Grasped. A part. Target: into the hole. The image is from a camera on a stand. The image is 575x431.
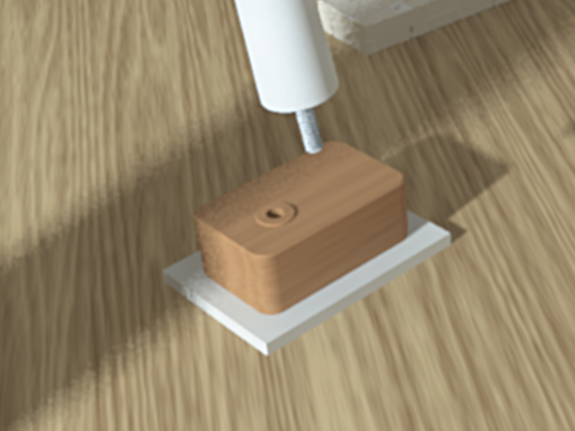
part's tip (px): [314, 148]
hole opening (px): [275, 213]
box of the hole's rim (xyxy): [265, 207, 284, 218]
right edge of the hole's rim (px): [284, 212]
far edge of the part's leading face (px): [314, 144]
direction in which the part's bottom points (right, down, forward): [0.18, 0.75, 0.63]
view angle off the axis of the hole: 57°
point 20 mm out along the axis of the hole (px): [268, 167]
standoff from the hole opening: 38 mm
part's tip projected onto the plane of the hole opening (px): [325, 241]
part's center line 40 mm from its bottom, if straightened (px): [302, 38]
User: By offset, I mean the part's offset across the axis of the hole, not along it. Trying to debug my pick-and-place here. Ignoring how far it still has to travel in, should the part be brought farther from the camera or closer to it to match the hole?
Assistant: Farther
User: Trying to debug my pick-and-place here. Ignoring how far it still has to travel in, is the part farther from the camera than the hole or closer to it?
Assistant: Closer
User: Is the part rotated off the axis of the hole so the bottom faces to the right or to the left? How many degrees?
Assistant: right, 7°
